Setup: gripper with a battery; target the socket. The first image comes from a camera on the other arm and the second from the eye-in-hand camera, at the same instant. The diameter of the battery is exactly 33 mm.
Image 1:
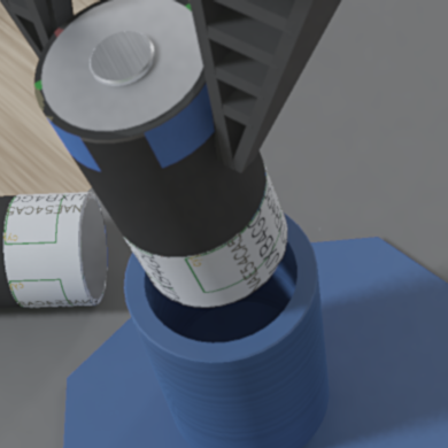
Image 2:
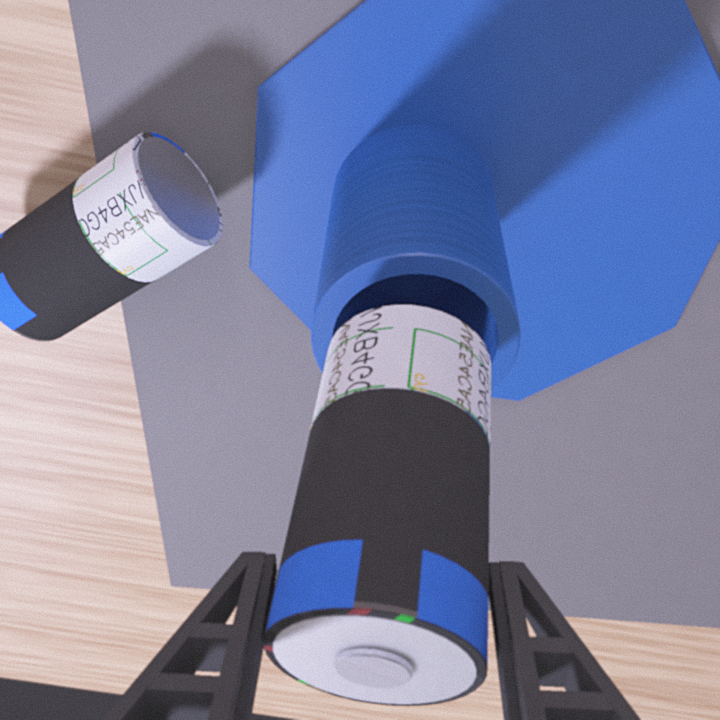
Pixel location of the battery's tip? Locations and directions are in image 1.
(215, 241)
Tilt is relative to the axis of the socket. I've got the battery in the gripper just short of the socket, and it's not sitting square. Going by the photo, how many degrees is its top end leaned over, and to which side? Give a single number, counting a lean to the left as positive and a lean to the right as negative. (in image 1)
7.5°
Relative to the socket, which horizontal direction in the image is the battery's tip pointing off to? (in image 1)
Right
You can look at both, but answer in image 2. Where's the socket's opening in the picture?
(414, 343)
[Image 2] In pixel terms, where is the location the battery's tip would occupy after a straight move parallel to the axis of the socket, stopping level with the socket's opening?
(408, 335)
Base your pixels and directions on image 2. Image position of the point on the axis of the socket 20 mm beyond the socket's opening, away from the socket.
(415, 407)
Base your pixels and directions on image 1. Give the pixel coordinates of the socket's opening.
(220, 275)
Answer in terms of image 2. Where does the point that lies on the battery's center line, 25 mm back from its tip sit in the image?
(396, 464)
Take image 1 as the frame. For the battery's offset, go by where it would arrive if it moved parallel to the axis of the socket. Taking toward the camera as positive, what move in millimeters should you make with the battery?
2.6 mm
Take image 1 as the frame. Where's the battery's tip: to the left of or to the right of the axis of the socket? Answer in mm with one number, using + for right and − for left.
+0.6
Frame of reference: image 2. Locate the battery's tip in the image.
(408, 365)
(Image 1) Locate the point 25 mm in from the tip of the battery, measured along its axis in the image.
(183, 178)
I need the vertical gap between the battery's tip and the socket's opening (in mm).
9.8
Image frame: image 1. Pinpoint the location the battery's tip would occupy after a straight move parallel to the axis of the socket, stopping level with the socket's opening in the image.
(220, 265)
